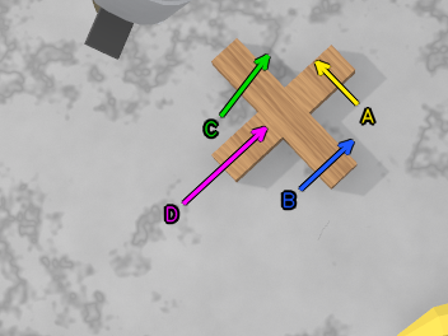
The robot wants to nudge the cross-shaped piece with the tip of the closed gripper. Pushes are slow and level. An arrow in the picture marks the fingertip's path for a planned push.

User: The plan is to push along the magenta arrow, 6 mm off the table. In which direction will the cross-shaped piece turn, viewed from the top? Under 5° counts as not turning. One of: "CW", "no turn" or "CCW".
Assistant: no turn
